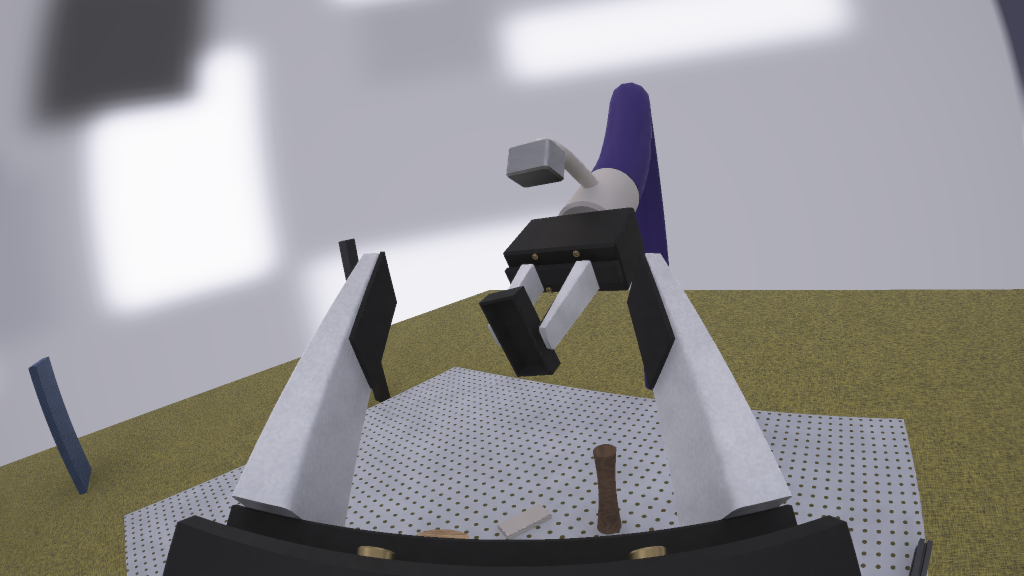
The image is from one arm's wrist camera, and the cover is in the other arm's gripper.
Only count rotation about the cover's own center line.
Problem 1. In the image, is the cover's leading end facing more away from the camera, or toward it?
toward
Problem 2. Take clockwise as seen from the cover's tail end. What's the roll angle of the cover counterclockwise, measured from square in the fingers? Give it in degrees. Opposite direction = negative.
-10
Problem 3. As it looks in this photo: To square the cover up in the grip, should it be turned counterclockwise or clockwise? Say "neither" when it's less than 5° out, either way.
clockwise
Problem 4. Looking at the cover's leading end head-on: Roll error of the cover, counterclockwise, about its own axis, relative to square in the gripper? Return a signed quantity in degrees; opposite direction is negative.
+10
